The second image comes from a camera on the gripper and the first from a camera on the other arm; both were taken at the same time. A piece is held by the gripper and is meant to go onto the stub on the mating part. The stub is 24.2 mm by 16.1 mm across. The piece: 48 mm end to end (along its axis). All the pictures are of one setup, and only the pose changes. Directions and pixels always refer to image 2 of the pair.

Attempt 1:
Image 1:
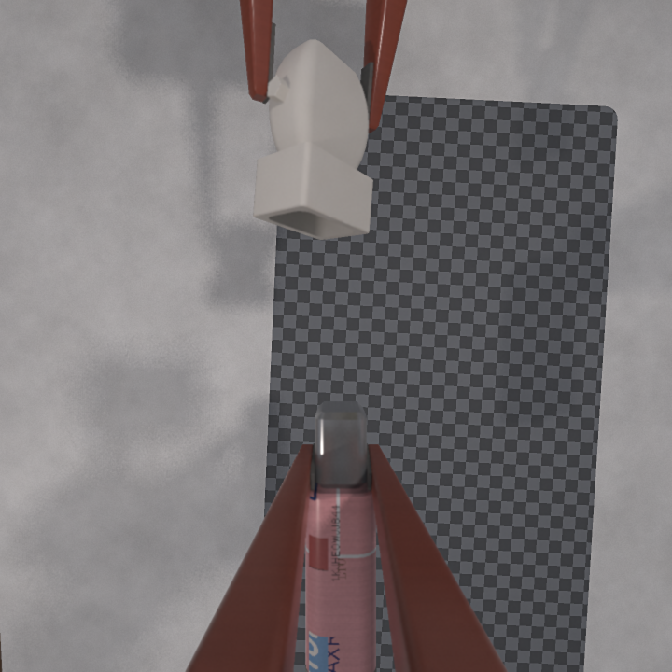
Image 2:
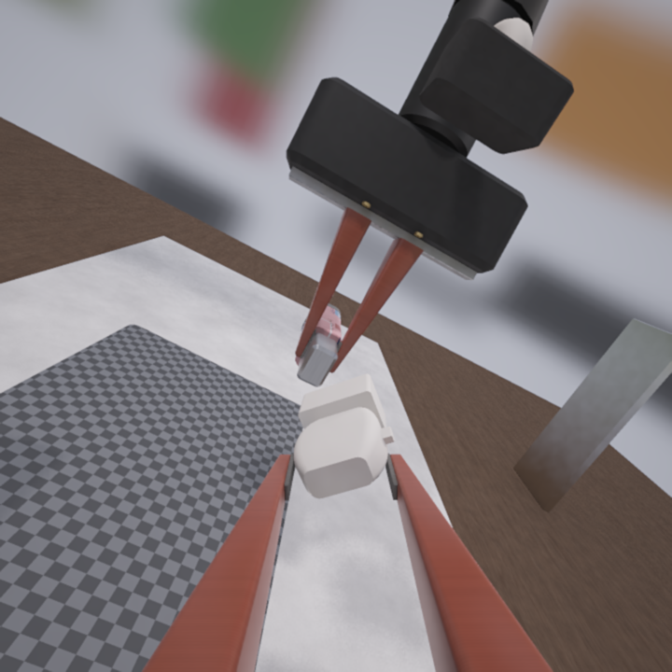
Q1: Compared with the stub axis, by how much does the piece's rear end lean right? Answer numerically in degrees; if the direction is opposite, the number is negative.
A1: -4.0
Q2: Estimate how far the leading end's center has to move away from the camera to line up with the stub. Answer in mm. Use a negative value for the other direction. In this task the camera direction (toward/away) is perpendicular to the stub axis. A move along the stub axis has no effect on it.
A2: +8.3
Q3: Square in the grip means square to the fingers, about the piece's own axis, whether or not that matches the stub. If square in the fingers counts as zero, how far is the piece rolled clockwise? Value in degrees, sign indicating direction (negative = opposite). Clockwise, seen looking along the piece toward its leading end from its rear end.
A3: -20.8
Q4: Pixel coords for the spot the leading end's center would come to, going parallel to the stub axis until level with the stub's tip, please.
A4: (341, 354)

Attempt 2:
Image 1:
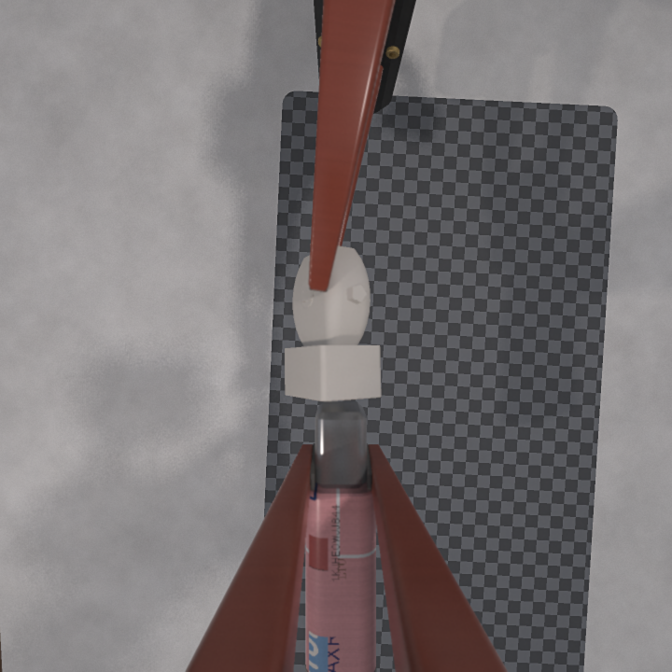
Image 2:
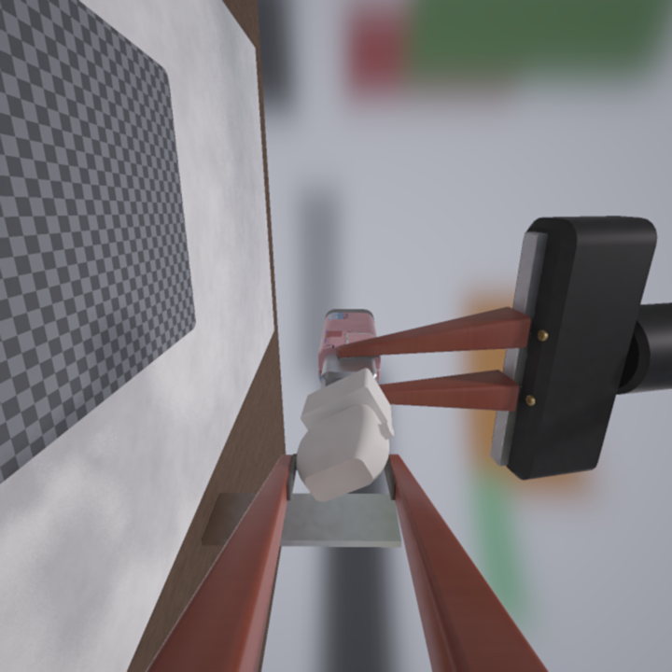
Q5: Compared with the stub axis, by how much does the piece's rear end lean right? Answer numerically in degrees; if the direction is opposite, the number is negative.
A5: -3.6
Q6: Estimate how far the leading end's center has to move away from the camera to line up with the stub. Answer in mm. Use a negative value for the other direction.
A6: -3.4
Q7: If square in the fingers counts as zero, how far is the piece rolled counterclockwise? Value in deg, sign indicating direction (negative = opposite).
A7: +29.7
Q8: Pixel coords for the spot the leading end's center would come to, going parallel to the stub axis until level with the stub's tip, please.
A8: (348, 397)

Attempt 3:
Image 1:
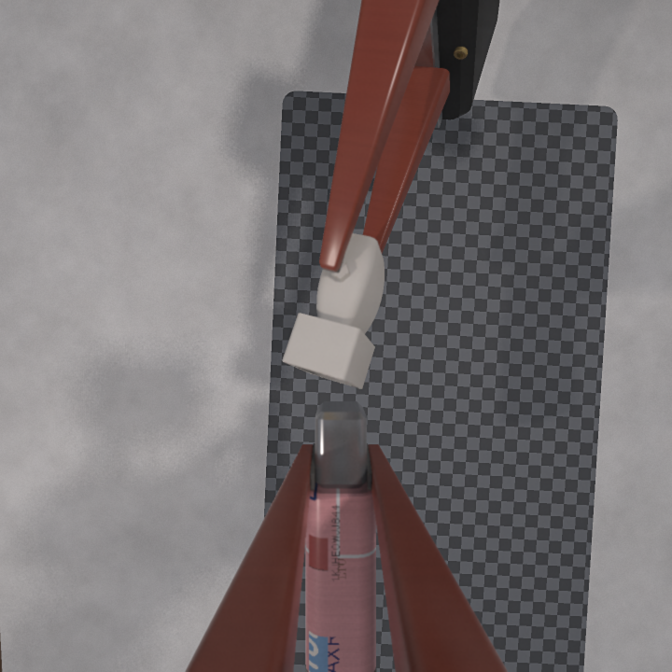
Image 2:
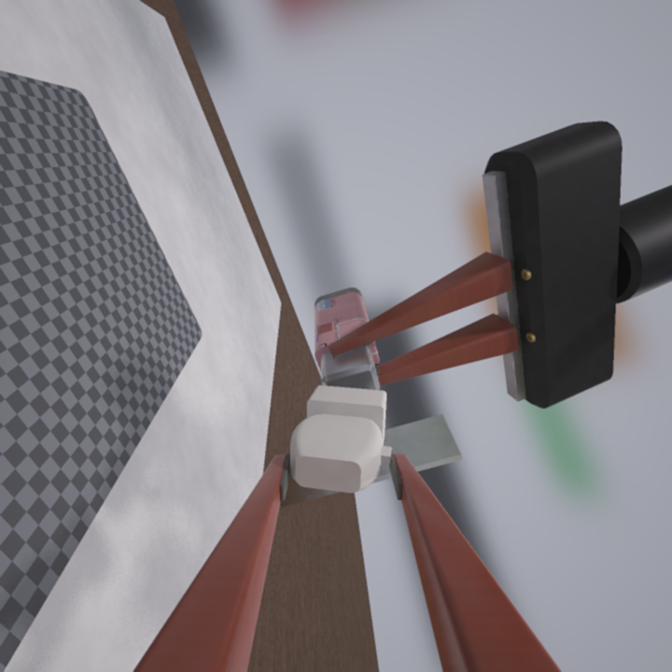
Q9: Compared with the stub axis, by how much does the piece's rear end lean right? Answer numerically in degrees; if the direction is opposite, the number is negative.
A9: -11.2
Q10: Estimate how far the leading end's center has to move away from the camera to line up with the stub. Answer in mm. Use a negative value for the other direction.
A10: -5.8
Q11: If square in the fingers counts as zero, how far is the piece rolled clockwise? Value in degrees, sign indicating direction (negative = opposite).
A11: +1.2
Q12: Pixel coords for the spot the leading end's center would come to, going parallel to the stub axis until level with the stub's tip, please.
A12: (348, 398)
